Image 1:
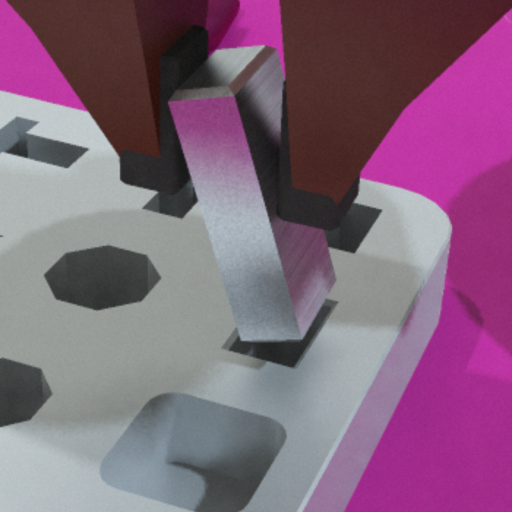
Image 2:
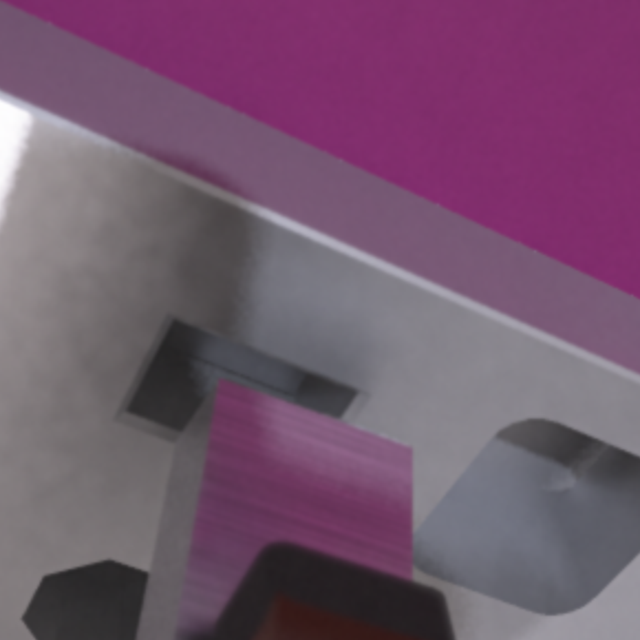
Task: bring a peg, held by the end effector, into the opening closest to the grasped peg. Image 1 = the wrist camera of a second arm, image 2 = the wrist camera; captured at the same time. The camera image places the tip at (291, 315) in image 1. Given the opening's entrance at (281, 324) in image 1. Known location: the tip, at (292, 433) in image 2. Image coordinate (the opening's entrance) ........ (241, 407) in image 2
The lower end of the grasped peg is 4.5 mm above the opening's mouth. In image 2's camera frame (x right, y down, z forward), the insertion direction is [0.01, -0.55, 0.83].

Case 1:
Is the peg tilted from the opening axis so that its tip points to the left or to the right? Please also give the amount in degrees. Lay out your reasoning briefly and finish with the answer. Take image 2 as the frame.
Tip at (292, 433)
10 mm back along its center line: (280, 552)
If it were straight, that would be at (300, 528)
The difference has a component of 20.5 px to the left
At about 14.73 px/mm, that's 20.5 / 14.73 = 1.4 mm
Its rear end leans asin(1.4 / 10) = 8° that way, so its tip points to the right
So: 8 deg right
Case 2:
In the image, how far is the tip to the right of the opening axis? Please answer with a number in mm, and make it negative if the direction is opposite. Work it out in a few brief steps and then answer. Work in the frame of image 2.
Tip at (292, 433), opening at (241, 407)
Gap along the axis ≈ 4.5 mm
Pushed straight in, it lands at (289, 398)
Its miss has a component of 49.1 px to the right
Scale that way ≈ 12.45 px/mm
Offset = 49.1 / 12.45 = 3.9 mm
So: +3.9
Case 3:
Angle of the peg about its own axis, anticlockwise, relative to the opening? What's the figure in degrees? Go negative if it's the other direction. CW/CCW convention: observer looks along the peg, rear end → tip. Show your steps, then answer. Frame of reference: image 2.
Across its tip, its midline runs from (211, 405) to (371, 461)
Matched to the opening, that would run from (212, 403) to (369, 462)
So it's rolled about 2° anticlockwise
So: +2
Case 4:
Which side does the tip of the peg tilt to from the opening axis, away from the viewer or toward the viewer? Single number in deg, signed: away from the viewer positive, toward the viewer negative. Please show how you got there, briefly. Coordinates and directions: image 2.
If it were straight, the peg would be seen about 39° from end-on
It's seen about 55° from end-on
Its rear end leans 55 - 39 = 16° away from the viewer, so its tip points toward the viewer
So: -16
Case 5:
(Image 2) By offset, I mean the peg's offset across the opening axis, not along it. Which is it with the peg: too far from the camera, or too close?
Too close to the camera, 0.7 mm.
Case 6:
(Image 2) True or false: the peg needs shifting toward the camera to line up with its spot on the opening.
False
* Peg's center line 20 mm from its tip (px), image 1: (256, 190)
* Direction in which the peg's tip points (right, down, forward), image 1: [0.19, 0.86, 0.48]
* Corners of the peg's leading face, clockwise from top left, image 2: (229, 379), (394, 438), (349, 482), (194, 428)
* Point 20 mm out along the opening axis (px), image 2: (242, 602)
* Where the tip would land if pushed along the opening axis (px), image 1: (290, 340)
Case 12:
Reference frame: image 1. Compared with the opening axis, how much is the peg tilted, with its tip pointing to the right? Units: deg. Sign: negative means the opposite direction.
+17
